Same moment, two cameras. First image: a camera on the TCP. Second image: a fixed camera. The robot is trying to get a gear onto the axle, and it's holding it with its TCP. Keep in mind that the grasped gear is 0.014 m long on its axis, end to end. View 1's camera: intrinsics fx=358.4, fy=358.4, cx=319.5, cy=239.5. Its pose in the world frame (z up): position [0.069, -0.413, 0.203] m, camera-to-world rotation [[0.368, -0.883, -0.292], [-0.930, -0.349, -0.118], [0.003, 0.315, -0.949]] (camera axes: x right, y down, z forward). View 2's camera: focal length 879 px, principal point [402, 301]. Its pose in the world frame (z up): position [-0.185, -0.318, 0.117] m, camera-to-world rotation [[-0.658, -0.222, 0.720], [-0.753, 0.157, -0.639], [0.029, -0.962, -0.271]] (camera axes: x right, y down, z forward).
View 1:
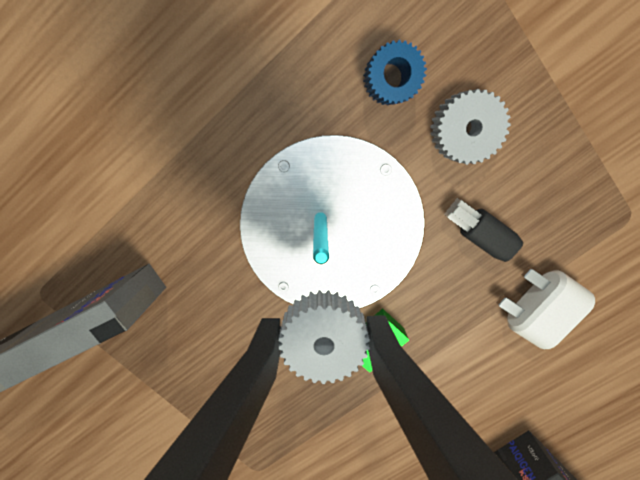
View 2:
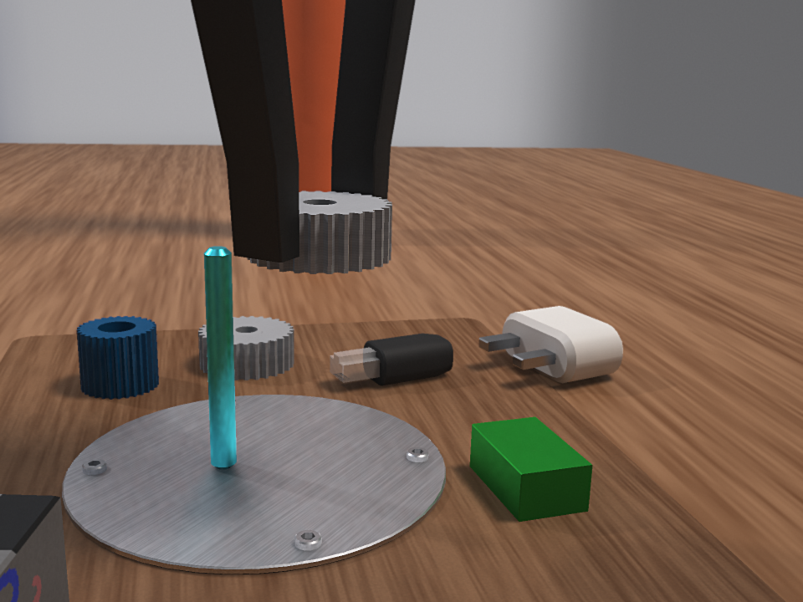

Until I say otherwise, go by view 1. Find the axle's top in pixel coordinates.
[321, 257]
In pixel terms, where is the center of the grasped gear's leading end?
[323, 326]
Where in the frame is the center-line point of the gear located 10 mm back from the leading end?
[323, 340]
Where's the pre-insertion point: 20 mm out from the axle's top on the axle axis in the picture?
[321, 278]
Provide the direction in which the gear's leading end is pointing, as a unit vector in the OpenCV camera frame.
[0.00, -0.31, 0.95]
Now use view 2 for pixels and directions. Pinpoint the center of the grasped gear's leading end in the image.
[319, 257]
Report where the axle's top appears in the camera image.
[217, 247]
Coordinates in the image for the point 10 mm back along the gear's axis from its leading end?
[319, 218]
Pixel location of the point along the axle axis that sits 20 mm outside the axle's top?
[215, 173]
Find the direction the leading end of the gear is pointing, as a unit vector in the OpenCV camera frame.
[-0.03, 0.96, 0.27]
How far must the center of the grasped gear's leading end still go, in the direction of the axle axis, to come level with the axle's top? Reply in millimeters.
1.4 mm
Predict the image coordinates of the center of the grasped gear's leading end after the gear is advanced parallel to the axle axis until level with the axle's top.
[319, 262]
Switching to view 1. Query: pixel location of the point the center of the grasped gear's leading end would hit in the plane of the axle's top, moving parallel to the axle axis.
[323, 325]
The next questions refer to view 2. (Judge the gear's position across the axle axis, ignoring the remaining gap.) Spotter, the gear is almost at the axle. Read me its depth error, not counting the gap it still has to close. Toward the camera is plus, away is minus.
+17.6 mm
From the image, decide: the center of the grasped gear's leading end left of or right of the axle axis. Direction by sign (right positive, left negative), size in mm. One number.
26.2
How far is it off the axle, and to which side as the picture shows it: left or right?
26.2 mm to the right
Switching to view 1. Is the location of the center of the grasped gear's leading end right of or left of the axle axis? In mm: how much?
0.4 mm right
